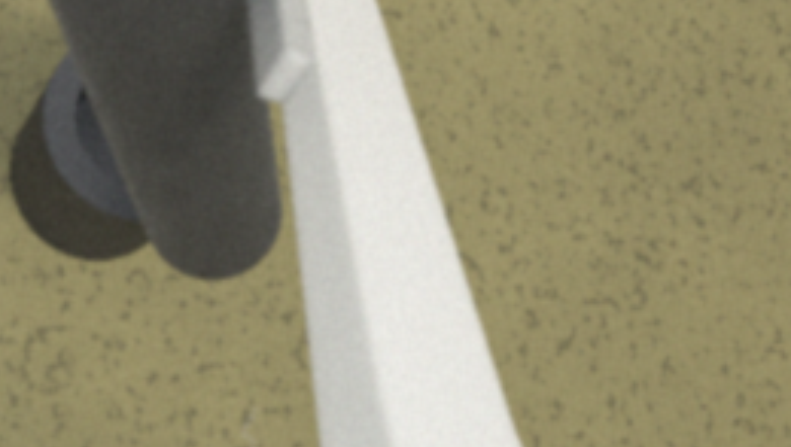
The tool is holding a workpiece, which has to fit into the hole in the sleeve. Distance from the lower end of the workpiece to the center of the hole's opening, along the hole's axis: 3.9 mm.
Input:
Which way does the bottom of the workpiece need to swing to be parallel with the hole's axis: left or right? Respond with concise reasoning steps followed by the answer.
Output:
Bottom at [212, 210]
50 mm back along its center line: [164, 31]
If it were straight, that would be at [374, 90]
The difference has a component of 196.0 px left
At about 11.41 px/mm, that's 196.0 / 11.41 = 17.2 mm
Its tail end leans asin(17.2 / 50) = 20° that way, so its bottom points right
=> Left

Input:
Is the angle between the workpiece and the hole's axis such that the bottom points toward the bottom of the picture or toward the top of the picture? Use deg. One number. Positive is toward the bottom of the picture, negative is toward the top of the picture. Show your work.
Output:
Bottom at [212, 210]
50 mm back along its center line: [164, 31]
If it were straight, that would be at [374, 90]
The difference has a component of 57.2 px toward the top of the picture
At about 11.54 px/mm, that's 57.2 / 11.54 = 5.0 mm
Its tail end leans asin(5.0 / 50) = 6° that way, so its bottom points toward the bottom of the picture
=> 6

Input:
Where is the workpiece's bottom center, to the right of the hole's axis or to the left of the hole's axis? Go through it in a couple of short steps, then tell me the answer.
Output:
Bottom at [212, 210], hole at [142, 118]
Gap along the axis ≈ 3.9 mm
Pushed straight in, it lands at [203, 216]
Its miss has a component of 60.8 px right
Scale that way ≈ 8.2 px/mm
Offset = 60.8 / 8.2 = 7.4 mm
=> Right

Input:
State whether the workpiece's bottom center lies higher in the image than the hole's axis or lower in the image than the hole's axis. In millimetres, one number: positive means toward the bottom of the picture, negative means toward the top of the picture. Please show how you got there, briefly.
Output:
Bottom at [212, 210], hole at [142, 118]
Gap along the axis ≈ 3.9 mm
Pushed straight in, it lands at [203, 216]
Its miss has a component of 94.5 px toward the bottom of the picture
Scale that way ≈ 8.47 px/mm
Offset = 94.5 / 8.47 = 11.2 mm
=> 11.2
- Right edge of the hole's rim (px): [207, 122]
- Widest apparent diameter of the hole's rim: 138 px
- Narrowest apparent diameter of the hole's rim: 129 px
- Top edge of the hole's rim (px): [141, 53]
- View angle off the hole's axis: 20 deg
